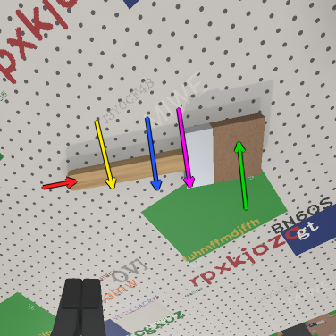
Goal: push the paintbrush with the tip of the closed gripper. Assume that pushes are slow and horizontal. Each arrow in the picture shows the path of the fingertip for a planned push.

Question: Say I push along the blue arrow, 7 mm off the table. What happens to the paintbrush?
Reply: It slides, and turns counterclockwise by about 30° (seen from above).

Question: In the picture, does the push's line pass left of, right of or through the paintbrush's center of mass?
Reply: Left of it

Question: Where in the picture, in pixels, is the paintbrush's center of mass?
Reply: [184, 159]

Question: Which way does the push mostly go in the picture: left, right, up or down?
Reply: down

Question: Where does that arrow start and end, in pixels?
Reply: From [147, 118] to [157, 188]
